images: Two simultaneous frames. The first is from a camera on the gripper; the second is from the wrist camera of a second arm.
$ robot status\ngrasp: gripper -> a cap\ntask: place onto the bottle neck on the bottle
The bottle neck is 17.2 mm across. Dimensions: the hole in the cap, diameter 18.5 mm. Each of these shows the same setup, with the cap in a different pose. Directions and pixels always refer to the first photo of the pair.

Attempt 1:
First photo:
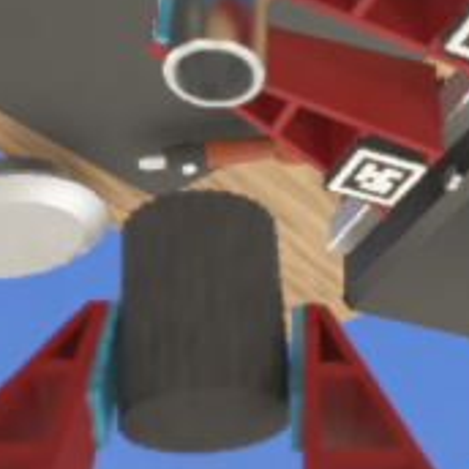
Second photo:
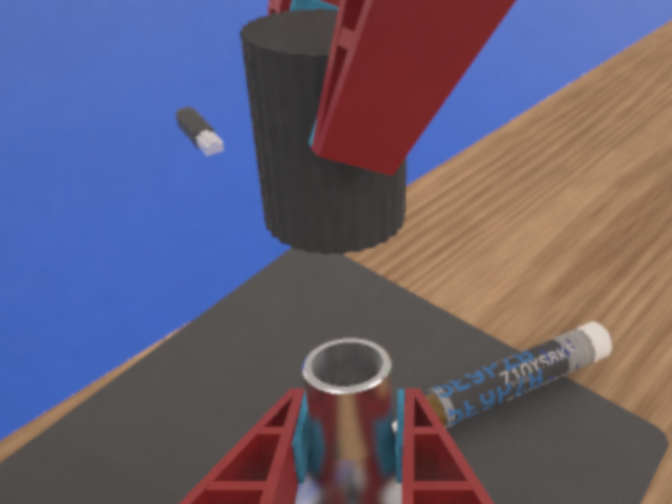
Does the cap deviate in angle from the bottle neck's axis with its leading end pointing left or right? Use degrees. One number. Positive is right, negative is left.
-6.3

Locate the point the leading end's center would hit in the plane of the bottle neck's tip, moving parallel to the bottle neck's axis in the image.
(212, 76)

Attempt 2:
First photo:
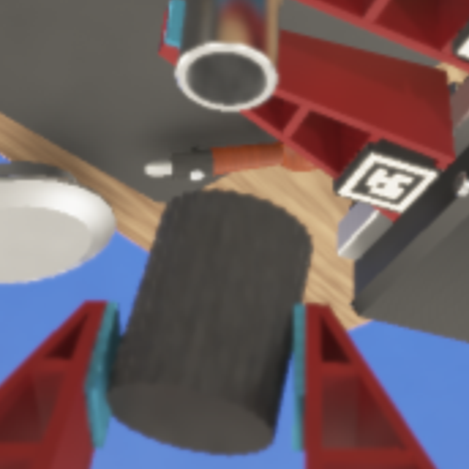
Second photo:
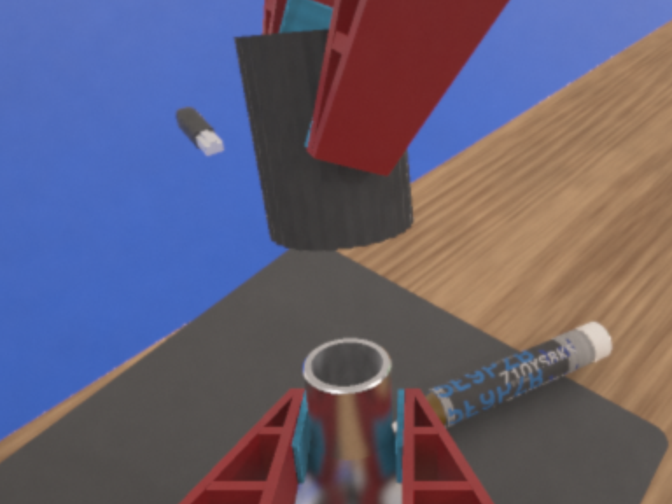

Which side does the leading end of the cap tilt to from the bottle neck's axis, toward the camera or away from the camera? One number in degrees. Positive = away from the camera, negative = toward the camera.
-1.6

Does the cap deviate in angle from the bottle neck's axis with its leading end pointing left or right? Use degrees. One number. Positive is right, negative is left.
9.2

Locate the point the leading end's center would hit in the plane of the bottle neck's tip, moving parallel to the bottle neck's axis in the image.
(248, 80)

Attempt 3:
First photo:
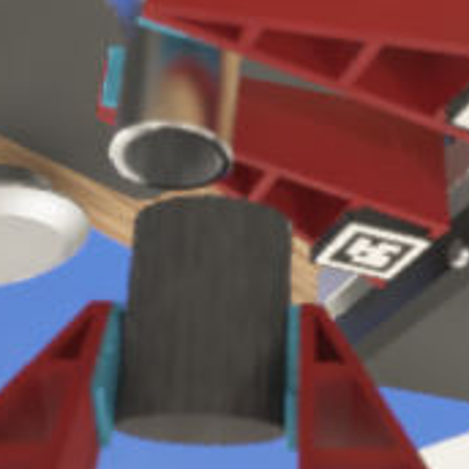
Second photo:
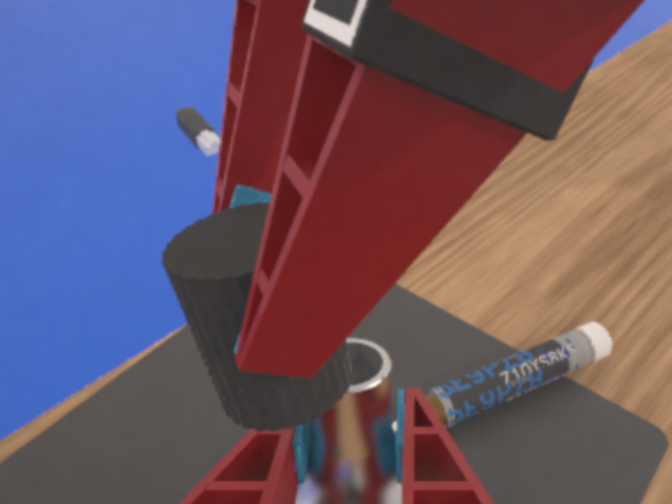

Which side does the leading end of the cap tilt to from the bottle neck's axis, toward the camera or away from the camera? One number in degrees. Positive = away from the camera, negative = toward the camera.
-7.7

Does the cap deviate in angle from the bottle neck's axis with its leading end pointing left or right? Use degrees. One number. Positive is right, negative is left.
-0.8

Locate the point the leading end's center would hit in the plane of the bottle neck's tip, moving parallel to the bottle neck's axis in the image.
(215, 206)
